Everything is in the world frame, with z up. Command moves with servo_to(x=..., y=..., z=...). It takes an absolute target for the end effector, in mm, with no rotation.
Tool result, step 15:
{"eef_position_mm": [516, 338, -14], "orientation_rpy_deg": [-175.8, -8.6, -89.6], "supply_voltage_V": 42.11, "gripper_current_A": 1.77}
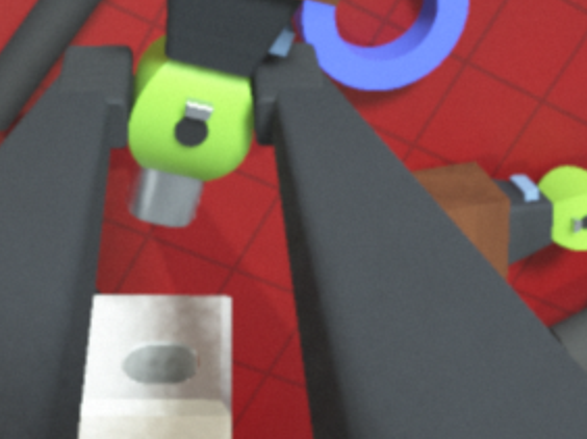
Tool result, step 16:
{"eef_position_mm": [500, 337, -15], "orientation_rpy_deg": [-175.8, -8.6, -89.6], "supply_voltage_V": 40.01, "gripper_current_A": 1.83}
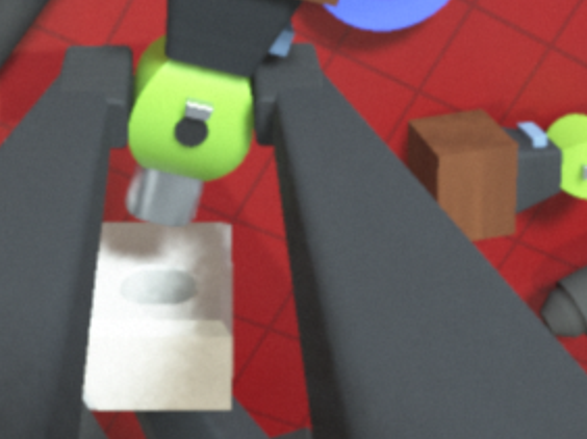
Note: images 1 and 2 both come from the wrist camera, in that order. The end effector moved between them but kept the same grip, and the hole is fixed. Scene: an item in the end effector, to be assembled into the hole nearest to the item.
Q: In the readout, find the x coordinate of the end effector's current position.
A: 500
